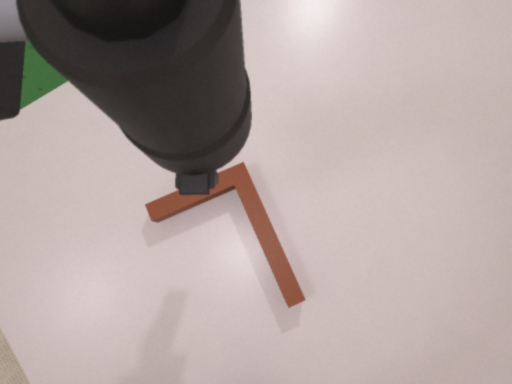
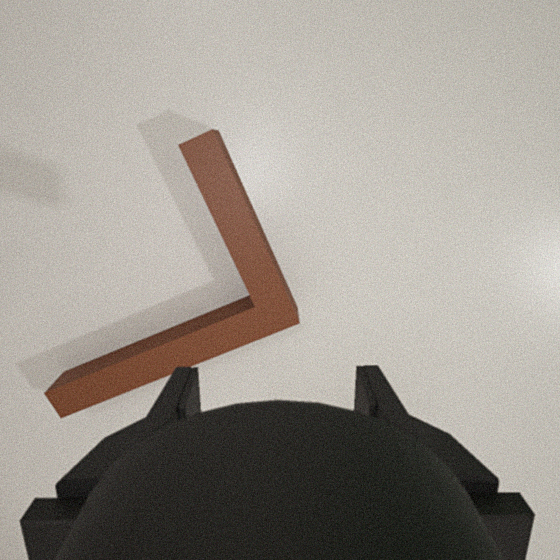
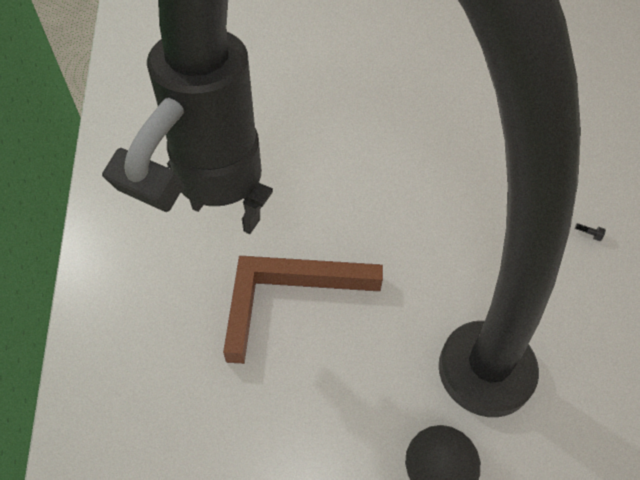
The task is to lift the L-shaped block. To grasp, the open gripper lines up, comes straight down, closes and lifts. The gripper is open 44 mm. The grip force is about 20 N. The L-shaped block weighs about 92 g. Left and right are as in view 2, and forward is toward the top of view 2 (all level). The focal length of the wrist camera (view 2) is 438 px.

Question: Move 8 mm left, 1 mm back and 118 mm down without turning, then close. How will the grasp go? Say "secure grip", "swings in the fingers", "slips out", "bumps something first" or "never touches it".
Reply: secure grip
